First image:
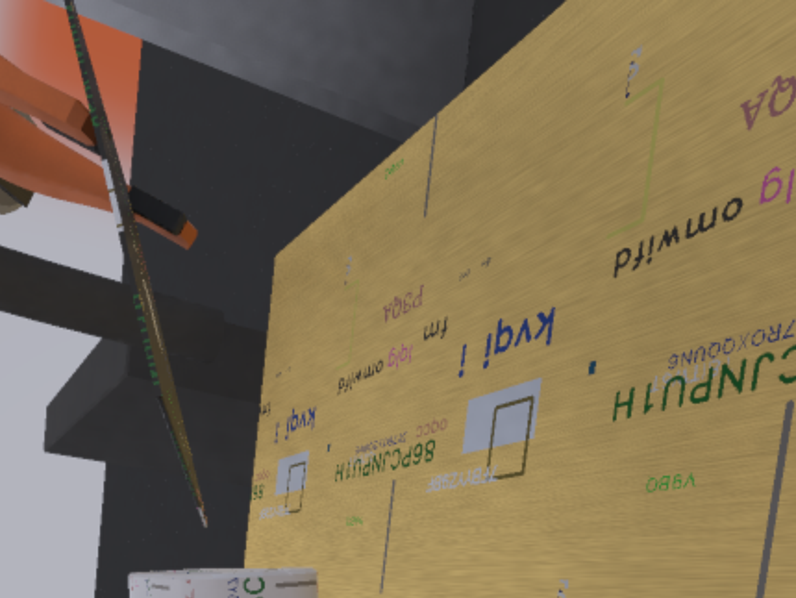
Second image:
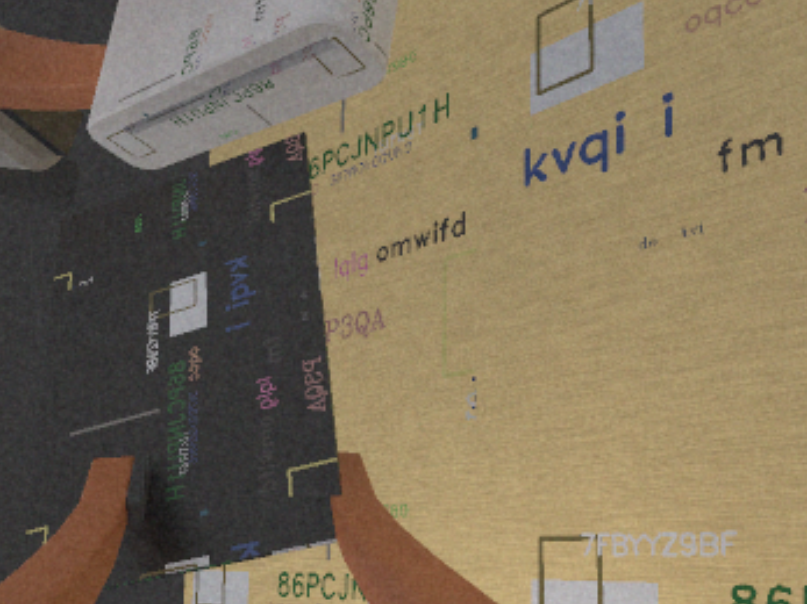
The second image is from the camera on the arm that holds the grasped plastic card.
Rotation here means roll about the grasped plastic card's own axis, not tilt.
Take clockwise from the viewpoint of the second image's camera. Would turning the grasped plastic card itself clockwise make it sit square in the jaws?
Yes
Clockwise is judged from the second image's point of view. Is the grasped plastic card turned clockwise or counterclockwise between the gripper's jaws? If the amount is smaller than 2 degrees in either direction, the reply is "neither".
Counterclockwise
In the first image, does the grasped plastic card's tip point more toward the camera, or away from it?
Toward
